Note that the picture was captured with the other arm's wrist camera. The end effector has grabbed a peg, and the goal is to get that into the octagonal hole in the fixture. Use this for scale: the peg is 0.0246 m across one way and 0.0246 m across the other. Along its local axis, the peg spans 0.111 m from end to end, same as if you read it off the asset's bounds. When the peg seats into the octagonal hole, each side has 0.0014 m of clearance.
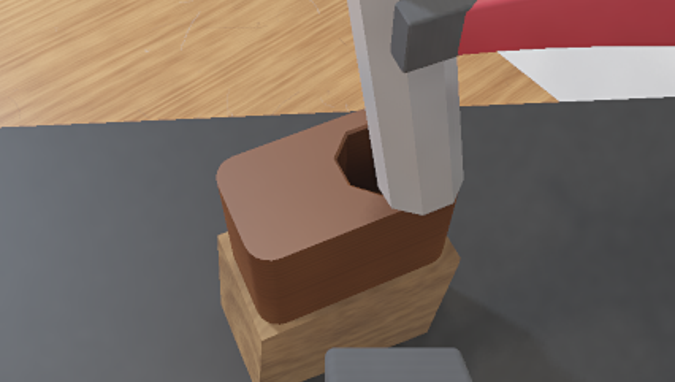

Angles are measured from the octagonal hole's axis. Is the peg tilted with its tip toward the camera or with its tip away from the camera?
It's tilted 9° with its tip toward the camera.
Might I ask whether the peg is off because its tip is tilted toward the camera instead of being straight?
Yes
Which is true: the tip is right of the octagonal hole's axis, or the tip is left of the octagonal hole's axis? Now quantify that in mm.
Right, 14.7 mm
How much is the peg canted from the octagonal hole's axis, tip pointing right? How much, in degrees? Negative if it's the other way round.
11
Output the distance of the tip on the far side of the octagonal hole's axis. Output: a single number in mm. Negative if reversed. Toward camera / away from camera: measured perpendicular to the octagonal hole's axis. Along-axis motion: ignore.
-18.0
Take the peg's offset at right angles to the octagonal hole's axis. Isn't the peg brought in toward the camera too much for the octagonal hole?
Yes
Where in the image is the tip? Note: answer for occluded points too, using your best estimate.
[420, 185]
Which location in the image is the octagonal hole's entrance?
[379, 157]
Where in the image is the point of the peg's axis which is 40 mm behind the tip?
[410, 89]
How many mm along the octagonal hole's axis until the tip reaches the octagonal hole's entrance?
14.0 mm
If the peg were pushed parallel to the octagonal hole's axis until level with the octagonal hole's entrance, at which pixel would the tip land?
[416, 207]
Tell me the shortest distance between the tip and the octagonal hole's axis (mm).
23.3 mm
